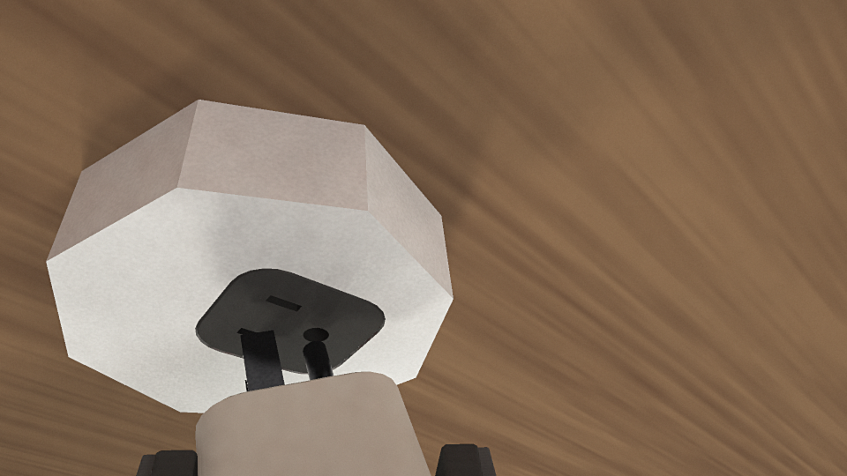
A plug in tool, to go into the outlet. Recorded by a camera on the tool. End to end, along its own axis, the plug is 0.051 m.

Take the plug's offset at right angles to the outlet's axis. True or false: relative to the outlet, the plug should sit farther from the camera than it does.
False

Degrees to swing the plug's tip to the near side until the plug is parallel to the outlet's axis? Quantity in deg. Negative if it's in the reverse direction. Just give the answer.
12

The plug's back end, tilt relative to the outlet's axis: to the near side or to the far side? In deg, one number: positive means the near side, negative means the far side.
12

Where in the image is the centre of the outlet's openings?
(291, 327)

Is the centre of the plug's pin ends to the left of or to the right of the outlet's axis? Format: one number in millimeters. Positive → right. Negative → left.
-0.9

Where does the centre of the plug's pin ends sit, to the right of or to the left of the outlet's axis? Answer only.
Left

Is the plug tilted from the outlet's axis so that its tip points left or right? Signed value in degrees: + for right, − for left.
-11

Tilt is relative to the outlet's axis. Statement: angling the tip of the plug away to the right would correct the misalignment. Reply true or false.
true

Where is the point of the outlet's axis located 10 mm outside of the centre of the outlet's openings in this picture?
(288, 369)

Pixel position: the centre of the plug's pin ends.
(284, 352)

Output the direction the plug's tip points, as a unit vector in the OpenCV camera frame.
[-0.31, -0.58, 0.75]

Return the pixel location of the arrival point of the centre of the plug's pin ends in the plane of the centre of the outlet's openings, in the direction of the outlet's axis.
(286, 329)

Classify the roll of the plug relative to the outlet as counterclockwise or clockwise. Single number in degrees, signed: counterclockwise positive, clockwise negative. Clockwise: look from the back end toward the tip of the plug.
30

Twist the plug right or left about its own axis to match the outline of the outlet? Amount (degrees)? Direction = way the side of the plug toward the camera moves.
30 degrees right
